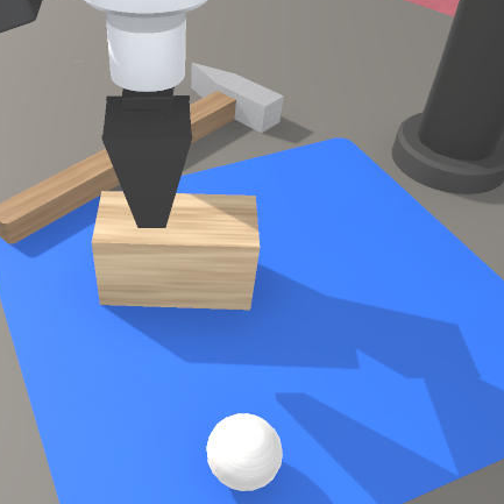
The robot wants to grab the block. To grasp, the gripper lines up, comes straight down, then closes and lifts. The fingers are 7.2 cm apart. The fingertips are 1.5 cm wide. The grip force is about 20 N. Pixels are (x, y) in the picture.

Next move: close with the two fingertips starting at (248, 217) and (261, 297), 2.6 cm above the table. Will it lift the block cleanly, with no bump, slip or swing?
Yes
